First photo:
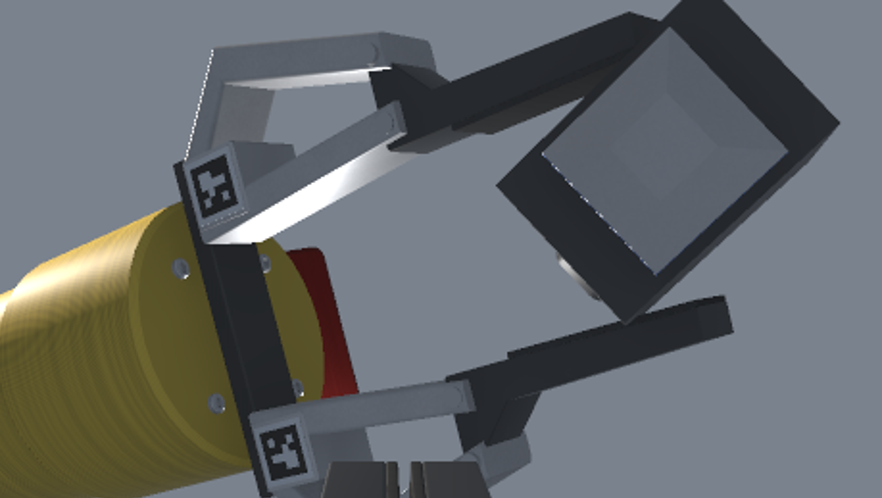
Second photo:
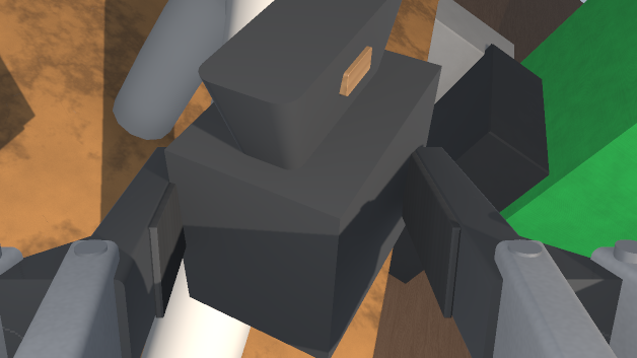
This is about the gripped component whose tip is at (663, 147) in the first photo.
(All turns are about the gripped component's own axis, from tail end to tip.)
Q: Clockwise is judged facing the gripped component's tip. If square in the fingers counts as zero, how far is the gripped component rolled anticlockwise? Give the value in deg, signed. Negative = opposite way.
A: 29
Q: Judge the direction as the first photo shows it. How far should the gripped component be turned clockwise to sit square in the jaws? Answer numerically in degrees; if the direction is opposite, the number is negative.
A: 29
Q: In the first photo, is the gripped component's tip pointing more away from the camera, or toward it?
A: toward
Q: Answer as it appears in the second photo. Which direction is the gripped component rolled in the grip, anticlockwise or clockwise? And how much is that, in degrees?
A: 29° clockwise
